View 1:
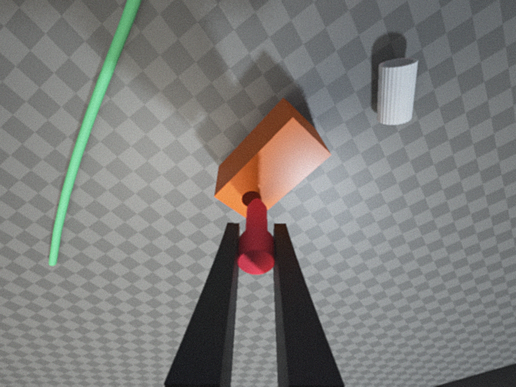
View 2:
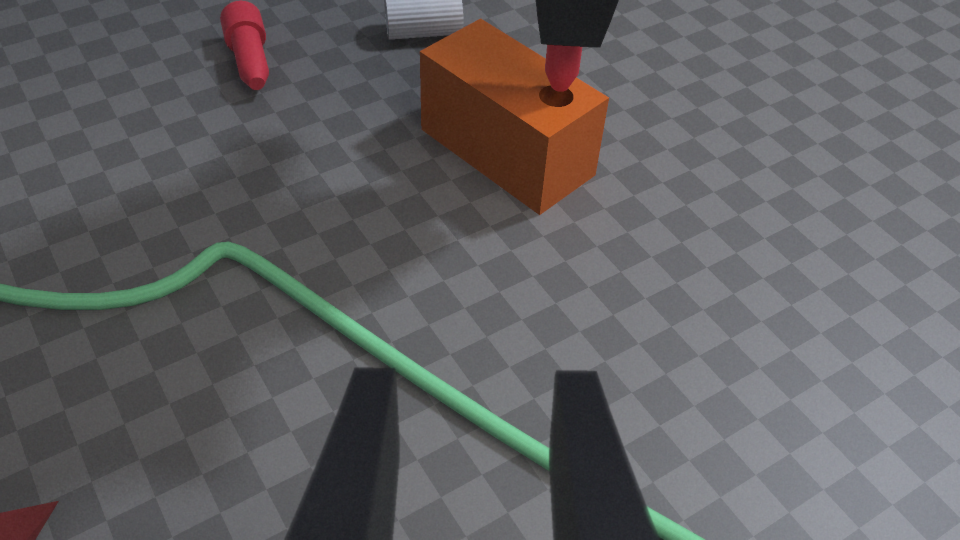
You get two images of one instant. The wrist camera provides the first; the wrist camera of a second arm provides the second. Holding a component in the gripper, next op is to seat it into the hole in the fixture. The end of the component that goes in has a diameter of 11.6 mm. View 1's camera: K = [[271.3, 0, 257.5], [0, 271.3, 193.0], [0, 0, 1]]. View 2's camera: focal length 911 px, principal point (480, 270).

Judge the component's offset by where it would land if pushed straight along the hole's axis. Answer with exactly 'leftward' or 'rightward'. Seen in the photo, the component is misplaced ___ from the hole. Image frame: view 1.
rightward
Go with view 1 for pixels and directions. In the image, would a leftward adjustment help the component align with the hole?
Yes
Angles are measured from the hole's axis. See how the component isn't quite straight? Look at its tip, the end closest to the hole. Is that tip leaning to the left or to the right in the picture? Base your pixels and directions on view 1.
Right
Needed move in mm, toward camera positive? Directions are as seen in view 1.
1.2 mm
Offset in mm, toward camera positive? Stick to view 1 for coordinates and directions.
-1.2 mm
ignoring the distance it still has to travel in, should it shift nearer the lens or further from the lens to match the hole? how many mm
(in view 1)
nearer the lens, 1.2 mm
